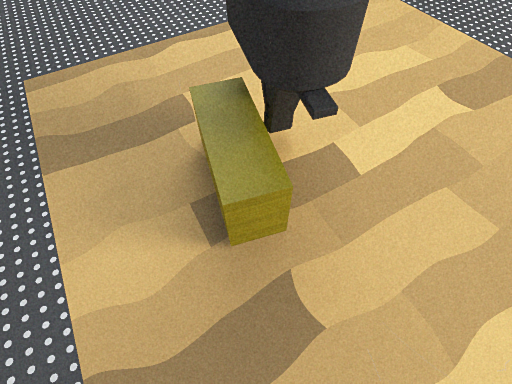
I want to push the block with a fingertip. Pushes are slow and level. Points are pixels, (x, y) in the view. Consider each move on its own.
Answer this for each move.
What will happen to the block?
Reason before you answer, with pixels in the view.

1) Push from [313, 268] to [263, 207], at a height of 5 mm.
Center of mass: [236, 157]
The line of the push goes through the center of mass.
That leaves almost no lever to turn it.
Answer: It slides along with almost no turn.

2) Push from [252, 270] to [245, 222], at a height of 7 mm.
Center of mass: [236, 157]
The line of the push goes through the center of mass.
That leaves almost no lever to turn it.
Answer: It slides along with almost no turn.

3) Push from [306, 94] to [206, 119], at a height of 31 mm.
Center of mass: [236, 157]
Looking along the push, its line passes 39 mm right of the center of mass.
Pushing on the right turns it counterclockwise.
Answer: It slides, and turns counterclockwise by about 35° (seen from above).
